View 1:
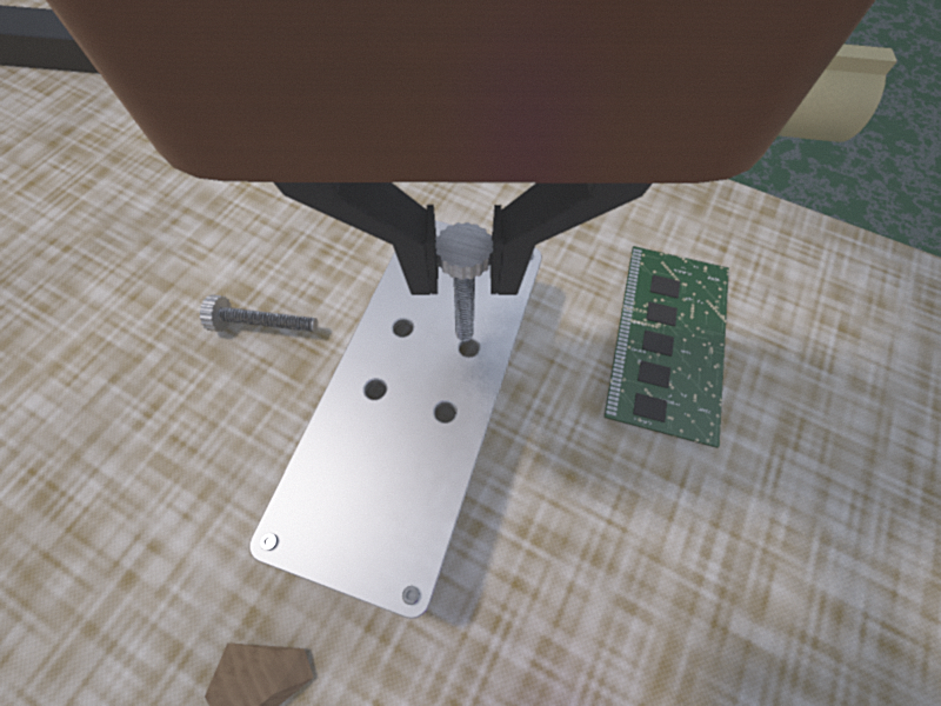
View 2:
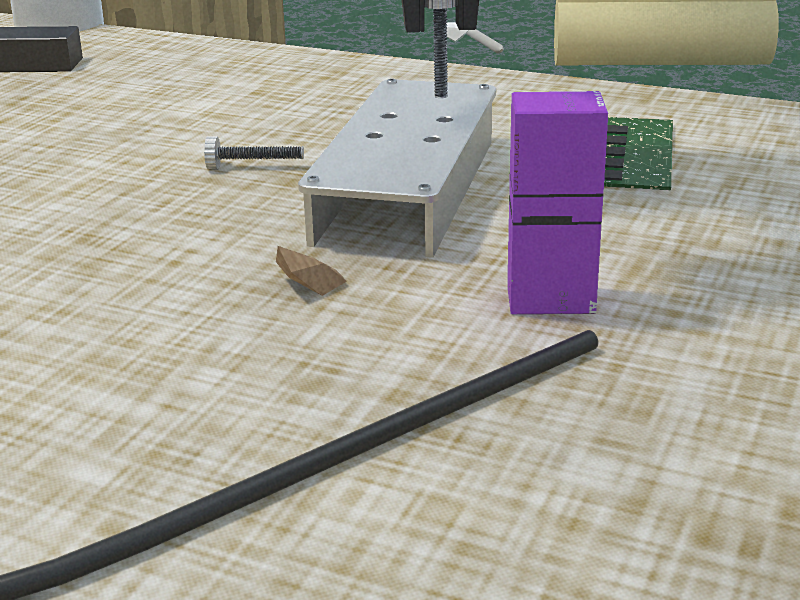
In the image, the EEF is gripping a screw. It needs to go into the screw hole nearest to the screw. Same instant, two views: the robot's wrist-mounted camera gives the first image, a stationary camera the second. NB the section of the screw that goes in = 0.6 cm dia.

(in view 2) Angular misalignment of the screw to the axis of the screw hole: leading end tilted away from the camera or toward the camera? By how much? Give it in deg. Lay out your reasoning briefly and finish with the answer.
Leading end at (441, 96)
30 mm back along its center line: (440, 24)
If it were straight, that would be at (440, 25)
The difference has a component of 1.0 px away from the camera
At about 0.67 px/mm, that's 1.0 / 0.67 = 1.5 mm
Its upper end leans asin(1.5 / 30) = 3° that way, so its leading end points toward the camera
Final answer: toward, 3°
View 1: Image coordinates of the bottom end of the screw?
(464, 333)
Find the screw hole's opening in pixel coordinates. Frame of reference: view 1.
(469, 347)
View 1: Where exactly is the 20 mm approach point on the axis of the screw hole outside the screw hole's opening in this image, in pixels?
(469, 317)
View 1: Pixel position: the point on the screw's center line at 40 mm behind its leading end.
(464, 250)
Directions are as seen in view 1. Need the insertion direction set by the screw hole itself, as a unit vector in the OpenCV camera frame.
[-0.01, 0.44, 0.90]
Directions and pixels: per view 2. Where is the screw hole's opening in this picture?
(444, 119)
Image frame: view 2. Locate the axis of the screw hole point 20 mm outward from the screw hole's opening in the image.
(444, 72)
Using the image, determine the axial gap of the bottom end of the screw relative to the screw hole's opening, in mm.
9.9 mm
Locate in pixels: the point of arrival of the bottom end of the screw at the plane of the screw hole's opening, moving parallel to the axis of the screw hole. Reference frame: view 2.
(441, 119)
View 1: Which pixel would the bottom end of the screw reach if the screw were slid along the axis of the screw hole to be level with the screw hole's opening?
(464, 347)
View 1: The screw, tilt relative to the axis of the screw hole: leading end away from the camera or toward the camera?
toward
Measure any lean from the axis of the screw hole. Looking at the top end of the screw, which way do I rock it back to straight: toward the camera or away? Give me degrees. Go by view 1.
Toward the camera, 3°
